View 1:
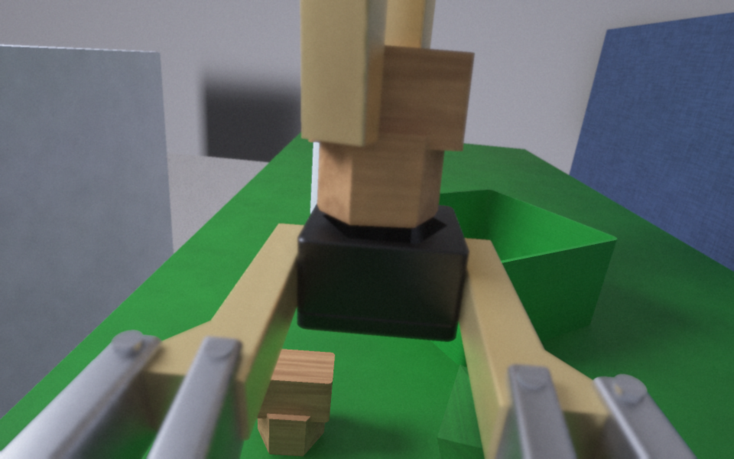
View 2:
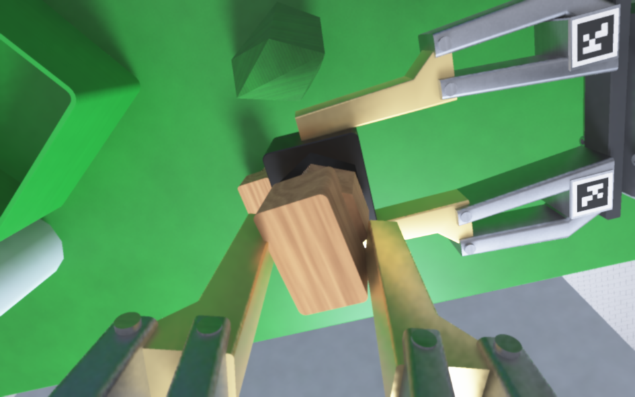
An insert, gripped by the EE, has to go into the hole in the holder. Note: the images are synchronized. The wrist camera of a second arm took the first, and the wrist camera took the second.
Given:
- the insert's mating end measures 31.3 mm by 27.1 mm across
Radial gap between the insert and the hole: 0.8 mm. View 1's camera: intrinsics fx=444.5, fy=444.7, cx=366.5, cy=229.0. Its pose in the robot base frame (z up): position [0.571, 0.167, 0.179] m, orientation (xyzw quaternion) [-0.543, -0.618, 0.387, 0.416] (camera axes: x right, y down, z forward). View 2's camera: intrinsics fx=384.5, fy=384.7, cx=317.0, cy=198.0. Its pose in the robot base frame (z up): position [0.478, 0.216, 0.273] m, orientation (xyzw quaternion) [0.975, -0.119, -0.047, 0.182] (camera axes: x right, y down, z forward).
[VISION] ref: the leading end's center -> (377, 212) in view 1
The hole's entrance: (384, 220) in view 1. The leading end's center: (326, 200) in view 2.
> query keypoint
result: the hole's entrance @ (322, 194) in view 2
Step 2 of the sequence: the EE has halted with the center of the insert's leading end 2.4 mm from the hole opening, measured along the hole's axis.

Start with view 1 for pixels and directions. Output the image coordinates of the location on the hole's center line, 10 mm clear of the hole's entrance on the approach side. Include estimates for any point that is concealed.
(387, 183)
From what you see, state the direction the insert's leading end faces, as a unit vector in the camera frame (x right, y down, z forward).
[-0.07, 0.96, 0.27]
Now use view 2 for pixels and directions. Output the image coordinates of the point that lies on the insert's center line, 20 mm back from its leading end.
(320, 226)
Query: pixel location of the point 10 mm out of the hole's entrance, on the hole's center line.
(321, 205)
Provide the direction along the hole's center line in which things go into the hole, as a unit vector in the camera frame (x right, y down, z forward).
[0.04, -0.39, 0.92]
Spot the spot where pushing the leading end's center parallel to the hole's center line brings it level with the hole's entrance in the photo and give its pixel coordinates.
(327, 198)
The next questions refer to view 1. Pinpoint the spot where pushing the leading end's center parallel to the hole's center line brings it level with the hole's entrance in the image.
(377, 221)
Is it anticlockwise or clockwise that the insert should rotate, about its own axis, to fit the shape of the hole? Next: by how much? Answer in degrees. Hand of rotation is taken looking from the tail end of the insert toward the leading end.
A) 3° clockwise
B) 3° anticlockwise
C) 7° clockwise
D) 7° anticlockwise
C
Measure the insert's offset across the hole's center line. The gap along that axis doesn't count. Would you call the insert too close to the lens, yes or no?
Yes
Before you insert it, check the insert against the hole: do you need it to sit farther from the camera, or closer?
Farther
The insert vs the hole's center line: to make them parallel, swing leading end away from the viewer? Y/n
Yes
